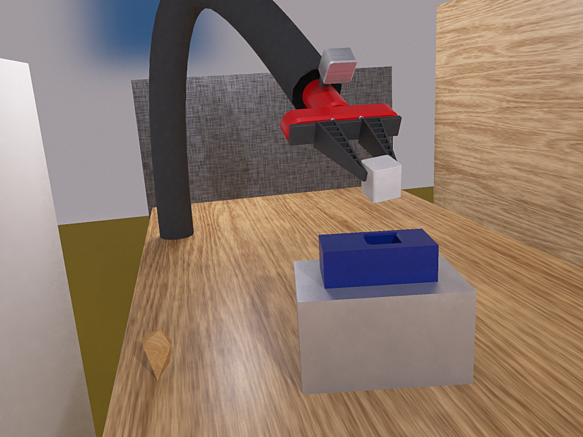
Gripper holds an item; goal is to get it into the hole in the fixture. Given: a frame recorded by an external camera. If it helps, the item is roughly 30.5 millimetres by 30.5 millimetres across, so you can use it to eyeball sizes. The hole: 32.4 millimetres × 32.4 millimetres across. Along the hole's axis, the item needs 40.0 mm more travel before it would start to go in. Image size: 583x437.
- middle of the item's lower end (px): (380, 194)
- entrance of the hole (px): (382, 238)
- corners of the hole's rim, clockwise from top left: (363, 234), (395, 232), (403, 242), (369, 244)
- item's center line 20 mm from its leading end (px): (381, 176)
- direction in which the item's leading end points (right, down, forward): [0.08, 0.87, 0.49]
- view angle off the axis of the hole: 73 degrees
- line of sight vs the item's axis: 63 degrees
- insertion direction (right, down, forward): [0.06, 0.96, 0.26]
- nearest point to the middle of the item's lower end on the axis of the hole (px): (382, 198)
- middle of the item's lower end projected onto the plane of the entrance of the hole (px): (381, 232)

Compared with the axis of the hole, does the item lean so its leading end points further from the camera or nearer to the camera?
further

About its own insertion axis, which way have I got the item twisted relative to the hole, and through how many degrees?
Counterclockwise, through 16 degrees.

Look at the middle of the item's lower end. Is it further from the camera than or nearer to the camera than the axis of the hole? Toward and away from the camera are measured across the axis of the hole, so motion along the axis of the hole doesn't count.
further

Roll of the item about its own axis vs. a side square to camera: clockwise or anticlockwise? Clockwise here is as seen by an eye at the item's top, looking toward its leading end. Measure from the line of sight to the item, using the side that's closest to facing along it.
anticlockwise

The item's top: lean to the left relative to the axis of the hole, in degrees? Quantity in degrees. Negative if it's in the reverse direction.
-1
